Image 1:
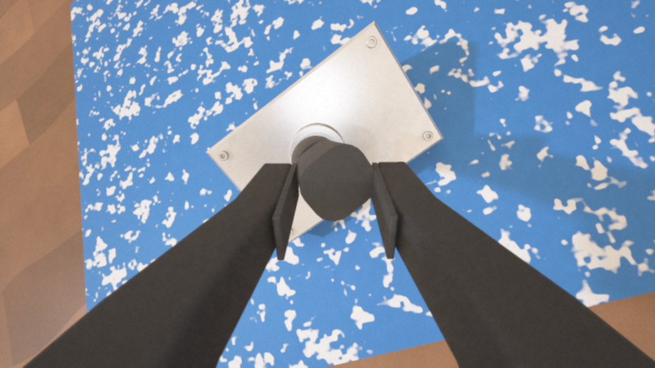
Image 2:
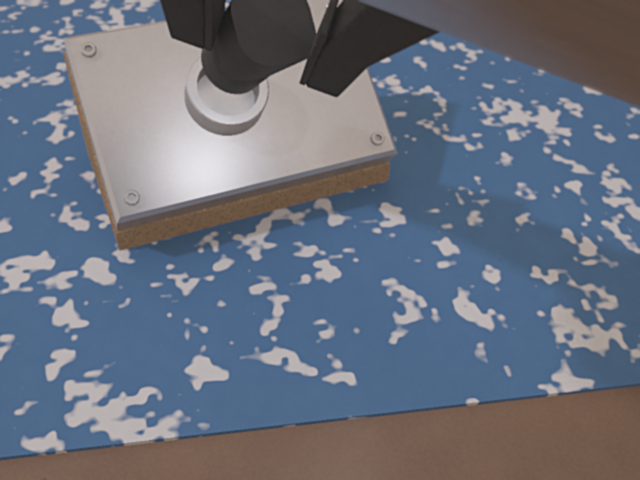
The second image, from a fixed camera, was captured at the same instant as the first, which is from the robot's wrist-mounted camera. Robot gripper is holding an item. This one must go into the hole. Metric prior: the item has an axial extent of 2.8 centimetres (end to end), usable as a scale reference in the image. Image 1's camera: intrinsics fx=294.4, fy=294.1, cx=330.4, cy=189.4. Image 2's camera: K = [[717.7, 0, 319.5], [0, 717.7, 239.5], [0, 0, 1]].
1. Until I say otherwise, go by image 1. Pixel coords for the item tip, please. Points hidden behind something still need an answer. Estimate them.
[315, 159]
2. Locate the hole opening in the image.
[317, 154]
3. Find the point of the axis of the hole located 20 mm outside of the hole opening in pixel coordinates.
[318, 165]
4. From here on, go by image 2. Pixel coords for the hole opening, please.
[228, 86]
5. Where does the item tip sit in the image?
[231, 63]
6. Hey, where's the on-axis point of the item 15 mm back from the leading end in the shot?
[253, 43]
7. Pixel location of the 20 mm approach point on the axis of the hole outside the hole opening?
[239, 53]
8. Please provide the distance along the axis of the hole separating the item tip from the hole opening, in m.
0.0125
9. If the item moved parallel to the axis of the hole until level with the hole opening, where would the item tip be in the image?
[225, 83]
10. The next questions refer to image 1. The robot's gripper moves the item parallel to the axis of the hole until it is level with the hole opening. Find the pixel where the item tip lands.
[315, 152]
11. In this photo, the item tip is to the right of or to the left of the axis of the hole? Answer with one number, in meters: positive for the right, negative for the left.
-0.0010
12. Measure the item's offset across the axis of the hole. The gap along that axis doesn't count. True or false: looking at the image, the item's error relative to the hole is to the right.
False
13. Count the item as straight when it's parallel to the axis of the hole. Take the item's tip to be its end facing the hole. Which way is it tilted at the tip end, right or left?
left
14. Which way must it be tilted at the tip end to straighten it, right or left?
right
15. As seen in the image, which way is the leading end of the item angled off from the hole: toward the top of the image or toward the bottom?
top
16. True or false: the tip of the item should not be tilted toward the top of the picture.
True
